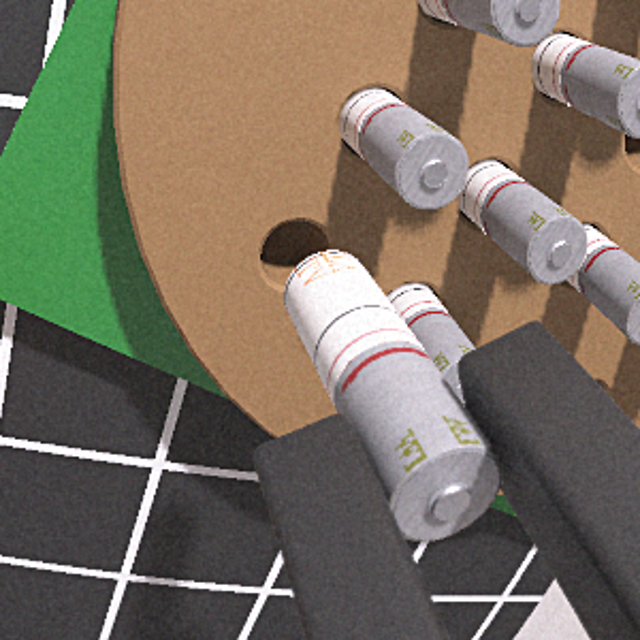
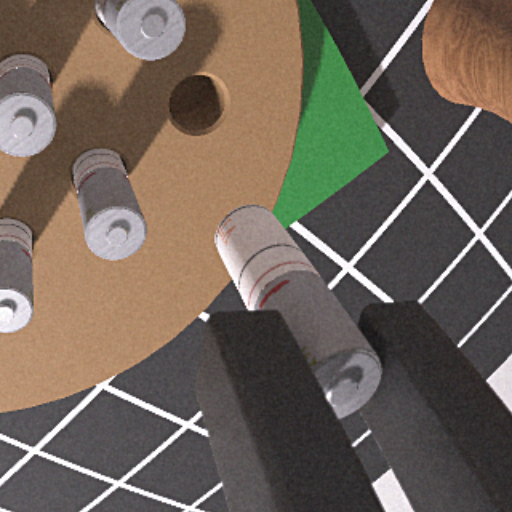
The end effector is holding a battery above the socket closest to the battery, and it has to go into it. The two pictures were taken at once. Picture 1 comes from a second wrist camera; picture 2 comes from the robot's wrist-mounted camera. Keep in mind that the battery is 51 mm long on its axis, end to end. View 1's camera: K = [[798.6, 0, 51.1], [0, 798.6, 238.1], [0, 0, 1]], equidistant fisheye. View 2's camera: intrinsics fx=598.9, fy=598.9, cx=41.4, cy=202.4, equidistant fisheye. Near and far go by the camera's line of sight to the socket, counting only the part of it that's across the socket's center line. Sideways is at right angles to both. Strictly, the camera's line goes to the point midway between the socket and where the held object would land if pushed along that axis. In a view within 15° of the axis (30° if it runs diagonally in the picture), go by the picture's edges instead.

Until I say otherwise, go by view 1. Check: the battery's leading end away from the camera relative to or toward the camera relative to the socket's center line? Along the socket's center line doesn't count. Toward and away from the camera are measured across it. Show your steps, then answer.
View 1: tip at (325, 290), socket at (296, 256)
View 2: tip at (246, 234), socket at (198, 104)
Let g be the gap along the axis, d the offset away from view 1's camera, and s the offset to the right in view 1
s ≈ 1.7 mm
In view 1 it looks 7.0 mm out along the axis: 0.46 g + 0.89 d - 0.01 s = 7.0
In view 2 it looks 27.3 mm out along the axis: 0.4 g - 0.72 d - 0.57 s = 27.3
Solving: g = 44.0 mm, d = -14.8 mm
=> toward

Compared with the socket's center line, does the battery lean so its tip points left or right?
left

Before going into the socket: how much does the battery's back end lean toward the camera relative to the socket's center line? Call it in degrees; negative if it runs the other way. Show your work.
Tip at (325, 290)
50 mm back along its center line: (448, 497)
If it were straight, that would be at (429, 492)
The difference has a component of 14.2 px away from the camera
At about 6.03 px/mm, that's 14.2 / 6.03 = 2.4 mm
Its back end leans asin(2.4 / 50) = 3° that way, so its tip points toward the camera
=> -3
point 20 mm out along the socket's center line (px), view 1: (318, 297)
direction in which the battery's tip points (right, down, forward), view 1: [0.01, -0.40, 0.92]
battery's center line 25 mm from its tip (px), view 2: (286, 297)
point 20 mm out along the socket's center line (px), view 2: (220, 128)
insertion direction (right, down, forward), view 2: [-0.03, -0.44, 0.90]
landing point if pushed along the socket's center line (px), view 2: (194, 156)
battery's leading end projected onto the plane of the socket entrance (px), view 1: (273, 197)

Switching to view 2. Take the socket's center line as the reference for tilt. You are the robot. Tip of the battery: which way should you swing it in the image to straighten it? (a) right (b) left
b

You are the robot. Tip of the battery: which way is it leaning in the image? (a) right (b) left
a

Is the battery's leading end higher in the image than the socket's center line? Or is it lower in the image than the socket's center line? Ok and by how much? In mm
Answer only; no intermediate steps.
15.0 mm lower

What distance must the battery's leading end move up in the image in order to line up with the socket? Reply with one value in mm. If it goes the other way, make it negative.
15.0
